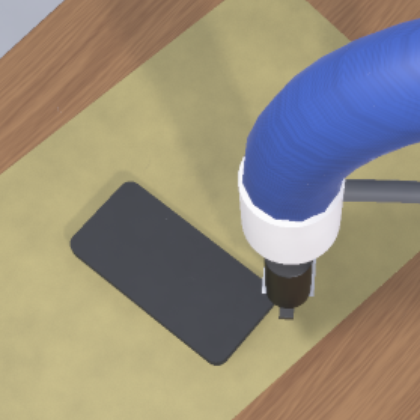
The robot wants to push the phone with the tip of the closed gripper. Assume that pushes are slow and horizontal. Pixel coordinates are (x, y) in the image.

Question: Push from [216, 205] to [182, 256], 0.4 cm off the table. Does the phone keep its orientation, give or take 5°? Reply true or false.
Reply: true
